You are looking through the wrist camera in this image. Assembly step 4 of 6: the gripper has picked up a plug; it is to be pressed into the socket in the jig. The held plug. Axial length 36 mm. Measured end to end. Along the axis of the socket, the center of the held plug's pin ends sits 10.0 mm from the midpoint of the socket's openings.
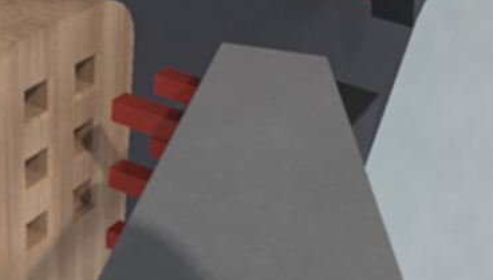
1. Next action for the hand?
Move the plug 4 mm down in the image and 4 mm closer to the camera. Then guide it straight in.
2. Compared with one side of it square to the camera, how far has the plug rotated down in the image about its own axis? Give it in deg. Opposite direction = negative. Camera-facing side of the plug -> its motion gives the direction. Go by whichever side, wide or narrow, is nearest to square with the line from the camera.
+35
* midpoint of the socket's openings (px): [64, 154]
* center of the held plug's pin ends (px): [136, 156]
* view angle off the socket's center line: 59°
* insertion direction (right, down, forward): [-0.92, -0.30, 0.27]
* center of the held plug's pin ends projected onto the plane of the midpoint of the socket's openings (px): [85, 138]
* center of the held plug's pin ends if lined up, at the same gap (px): [116, 173]
